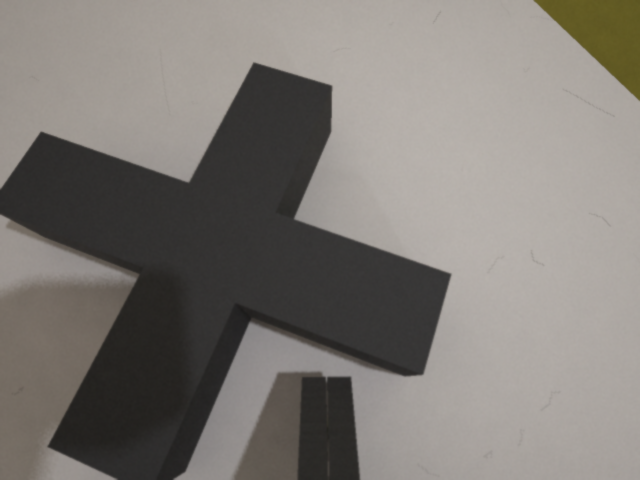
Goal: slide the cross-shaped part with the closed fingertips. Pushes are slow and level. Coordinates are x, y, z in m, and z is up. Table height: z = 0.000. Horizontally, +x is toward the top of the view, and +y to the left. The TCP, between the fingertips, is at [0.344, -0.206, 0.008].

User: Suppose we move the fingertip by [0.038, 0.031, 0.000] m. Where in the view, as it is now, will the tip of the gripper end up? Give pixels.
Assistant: [218, 263]

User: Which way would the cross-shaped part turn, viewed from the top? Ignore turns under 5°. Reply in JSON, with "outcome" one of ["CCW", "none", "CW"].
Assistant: {"outcome": "none"}

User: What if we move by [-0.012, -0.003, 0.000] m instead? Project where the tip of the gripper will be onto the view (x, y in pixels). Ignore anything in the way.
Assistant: [338, 456]

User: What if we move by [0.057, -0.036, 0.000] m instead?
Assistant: [445, 202]
